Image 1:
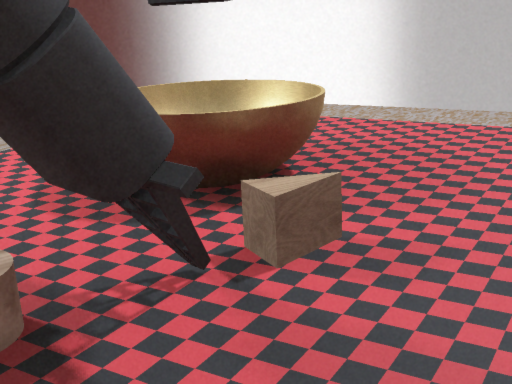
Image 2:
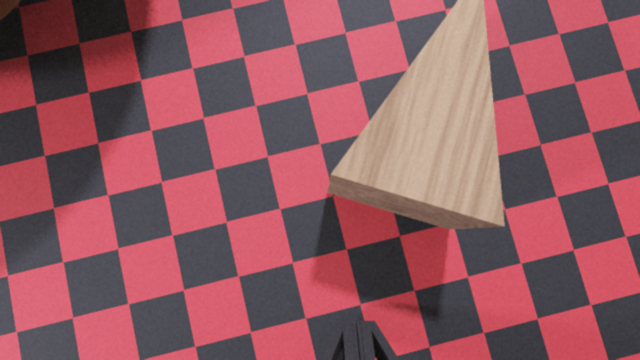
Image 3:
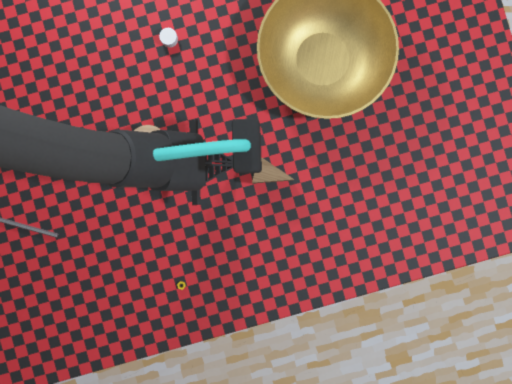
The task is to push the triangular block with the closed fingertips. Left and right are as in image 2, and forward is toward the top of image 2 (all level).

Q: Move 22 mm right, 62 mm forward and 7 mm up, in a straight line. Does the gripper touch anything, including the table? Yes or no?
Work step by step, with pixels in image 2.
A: Path of the gripper's tip: (355, 328) to (438, 93)
Height above the table: 5 mm to 12 mm
After 30 mm, a finger hits the triangular block at (412, 213).
Answer: Yes

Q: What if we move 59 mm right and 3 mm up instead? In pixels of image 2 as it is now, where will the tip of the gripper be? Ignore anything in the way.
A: (586, 331)

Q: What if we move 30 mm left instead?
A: (242, 328)

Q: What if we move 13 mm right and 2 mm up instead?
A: (407, 330)
